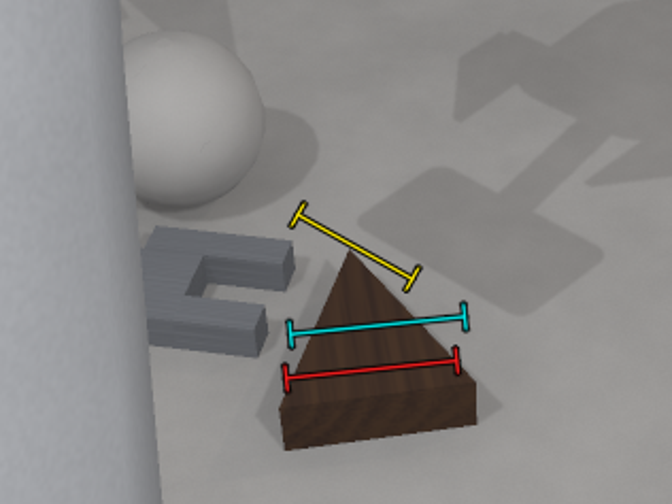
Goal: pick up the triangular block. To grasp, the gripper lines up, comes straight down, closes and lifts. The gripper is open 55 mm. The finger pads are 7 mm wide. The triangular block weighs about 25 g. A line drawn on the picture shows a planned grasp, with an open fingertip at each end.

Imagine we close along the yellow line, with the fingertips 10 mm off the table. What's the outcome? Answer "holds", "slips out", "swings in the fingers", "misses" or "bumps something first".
misses
